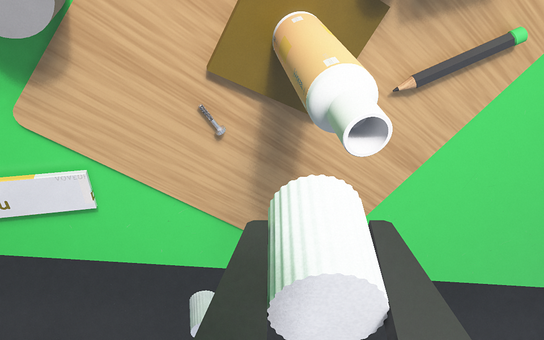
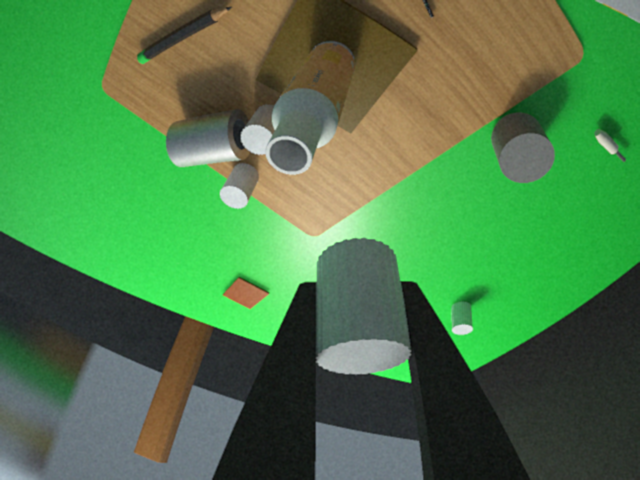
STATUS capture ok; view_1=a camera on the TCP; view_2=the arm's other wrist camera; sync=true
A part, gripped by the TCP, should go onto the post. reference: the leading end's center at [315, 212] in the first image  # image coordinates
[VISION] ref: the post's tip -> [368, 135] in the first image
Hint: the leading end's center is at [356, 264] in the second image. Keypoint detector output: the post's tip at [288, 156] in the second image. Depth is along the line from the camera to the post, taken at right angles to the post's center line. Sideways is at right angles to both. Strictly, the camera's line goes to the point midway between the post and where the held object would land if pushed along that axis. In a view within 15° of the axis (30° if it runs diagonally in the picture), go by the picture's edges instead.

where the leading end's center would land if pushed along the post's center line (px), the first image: [281, 130]
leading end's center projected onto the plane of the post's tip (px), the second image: [369, 177]
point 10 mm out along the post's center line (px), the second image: [281, 171]
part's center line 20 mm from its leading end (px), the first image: [322, 271]
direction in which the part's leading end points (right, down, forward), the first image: [0.00, -0.58, 0.81]
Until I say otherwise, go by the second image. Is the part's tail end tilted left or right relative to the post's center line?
right
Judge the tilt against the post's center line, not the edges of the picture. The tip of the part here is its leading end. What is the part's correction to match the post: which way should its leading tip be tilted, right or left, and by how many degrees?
Right, 10 degrees
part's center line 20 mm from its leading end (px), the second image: [361, 321]
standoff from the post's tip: 43.5 mm
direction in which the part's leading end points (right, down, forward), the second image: [0.00, -0.76, 0.66]
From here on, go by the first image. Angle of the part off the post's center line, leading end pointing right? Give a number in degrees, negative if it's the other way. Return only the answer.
9
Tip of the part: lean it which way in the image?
Left
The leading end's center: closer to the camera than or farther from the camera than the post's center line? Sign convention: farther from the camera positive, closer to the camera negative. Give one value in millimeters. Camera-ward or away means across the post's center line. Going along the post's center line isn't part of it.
-20.9
